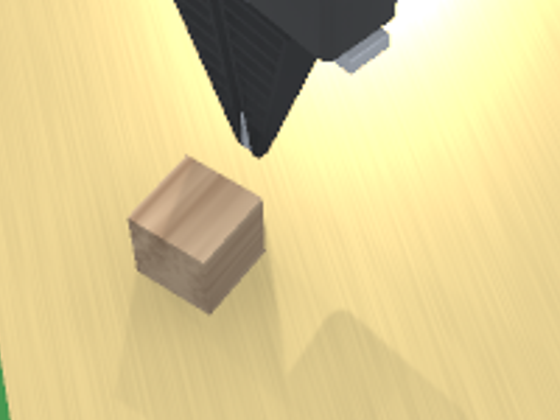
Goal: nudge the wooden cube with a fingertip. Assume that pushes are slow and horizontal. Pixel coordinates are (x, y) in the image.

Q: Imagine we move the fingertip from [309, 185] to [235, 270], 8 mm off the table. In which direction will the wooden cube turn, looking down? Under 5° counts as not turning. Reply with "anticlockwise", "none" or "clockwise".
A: clockwise
